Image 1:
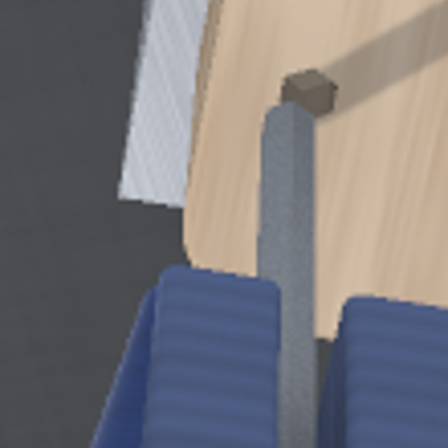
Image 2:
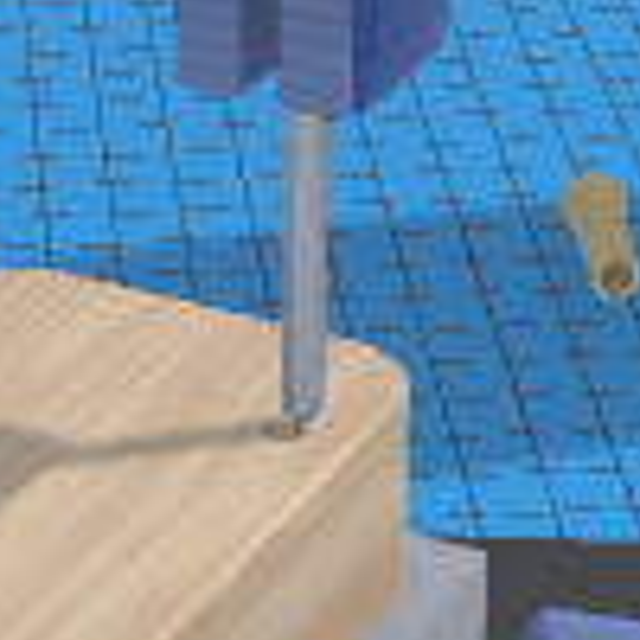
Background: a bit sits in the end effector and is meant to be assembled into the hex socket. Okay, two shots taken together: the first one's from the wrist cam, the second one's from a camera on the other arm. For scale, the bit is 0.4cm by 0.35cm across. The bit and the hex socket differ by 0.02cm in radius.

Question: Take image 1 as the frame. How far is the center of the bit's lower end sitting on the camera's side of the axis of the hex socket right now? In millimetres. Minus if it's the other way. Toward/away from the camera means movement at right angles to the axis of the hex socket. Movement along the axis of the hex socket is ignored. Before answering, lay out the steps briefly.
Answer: Image 1: tip at [288, 123], hex socket at [308, 95]
Image 2: tip at [303, 413], hex socket at [284, 430]
Let g be the gap along the axis, d the offset away from image 1's camera, and s the offset to the right in image 1
s ≈ -1.4 mm
In image 1 it looks 2.0 mm out along the axis: 0.47 g + 0.88 d + 0.01 s = 2.0
In image 2 it looks 1.6 mm out along the axis: 0.87 g + 0.47 d + 0.14 s = 1.6
Solving: g = 1.2 mm, d = 1.7 mm
Answer: -1.7

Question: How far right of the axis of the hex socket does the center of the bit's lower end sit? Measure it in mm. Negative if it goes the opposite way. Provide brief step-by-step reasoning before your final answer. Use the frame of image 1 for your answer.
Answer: Tip at [288, 123], hex socket at [308, 95]
Gap along the axis ≈ 1.2 mm
Pushed straight in, it lands at [288, 115]
Its miss has a component of 19.3 px left
Scale that way ≈ 14.16 px/mm
Offset = 19.3 / 14.16 = 1.4 mm
Answer: -1.4

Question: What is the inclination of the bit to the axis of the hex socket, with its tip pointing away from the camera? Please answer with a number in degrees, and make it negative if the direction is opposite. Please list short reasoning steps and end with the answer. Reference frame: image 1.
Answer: Tip at [288, 123]
30 mm back along its center line: [283, 363]
If it were straight, that would be at [283, 363]
The difference has a component of 0.0 px closer to the camera
At about 14.13 px/mm, that's 0.0 / 14.13 = 0.0 mm
Its back end leans asin(0.0 / 30) = 0° that way
Answer: 0
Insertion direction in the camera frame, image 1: [-0.02, -0.41, 0.91]
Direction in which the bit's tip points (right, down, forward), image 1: [-0.02, -0.41, 0.91]
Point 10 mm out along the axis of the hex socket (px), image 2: [285, 338]
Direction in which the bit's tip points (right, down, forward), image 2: [0.02, 0.92, 0.39]
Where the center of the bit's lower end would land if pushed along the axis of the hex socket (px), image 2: [303, 424]
